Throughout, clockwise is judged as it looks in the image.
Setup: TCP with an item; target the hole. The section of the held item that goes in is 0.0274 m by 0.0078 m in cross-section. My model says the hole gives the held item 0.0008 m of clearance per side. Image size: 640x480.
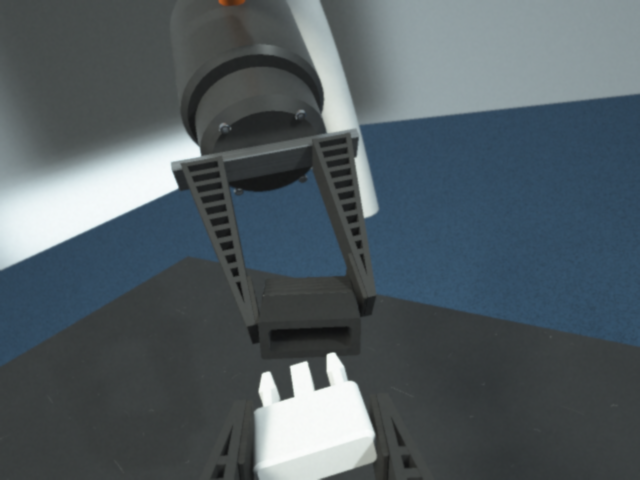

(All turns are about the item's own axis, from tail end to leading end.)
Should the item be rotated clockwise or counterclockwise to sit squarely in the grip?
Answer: Clockwise
